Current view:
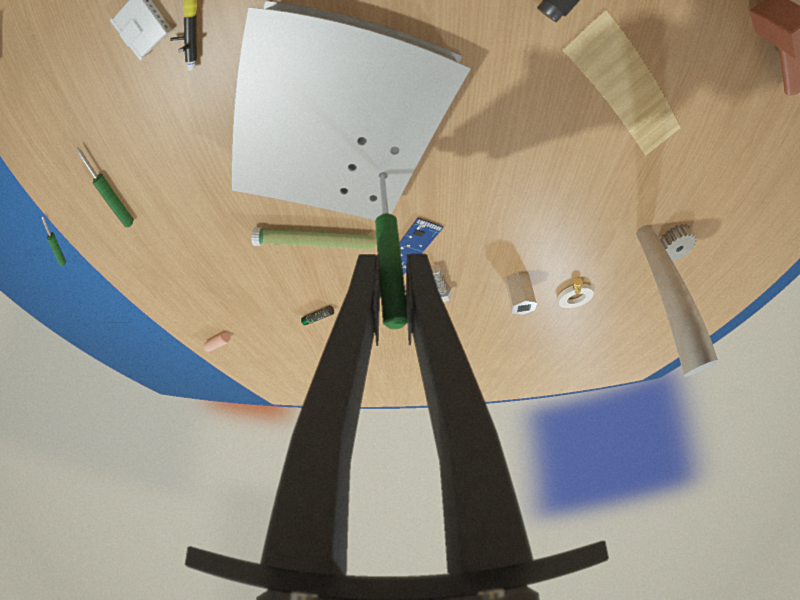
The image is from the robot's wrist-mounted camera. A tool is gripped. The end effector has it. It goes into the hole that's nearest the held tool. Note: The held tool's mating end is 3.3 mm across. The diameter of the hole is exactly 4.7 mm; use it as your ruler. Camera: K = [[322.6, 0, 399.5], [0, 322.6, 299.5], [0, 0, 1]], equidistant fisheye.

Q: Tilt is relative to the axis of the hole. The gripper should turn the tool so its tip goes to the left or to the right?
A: So the tip goes to the right.
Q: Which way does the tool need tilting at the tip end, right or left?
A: Right
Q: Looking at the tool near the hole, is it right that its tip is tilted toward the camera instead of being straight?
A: Yes
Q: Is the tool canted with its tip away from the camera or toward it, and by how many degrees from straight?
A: Tip toward the camera, 7.0°
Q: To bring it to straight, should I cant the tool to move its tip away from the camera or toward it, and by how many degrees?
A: Tip away from the camera, 7.0°
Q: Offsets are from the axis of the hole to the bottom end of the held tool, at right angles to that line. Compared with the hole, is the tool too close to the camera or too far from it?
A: Too close
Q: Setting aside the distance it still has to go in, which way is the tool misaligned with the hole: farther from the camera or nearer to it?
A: Nearer
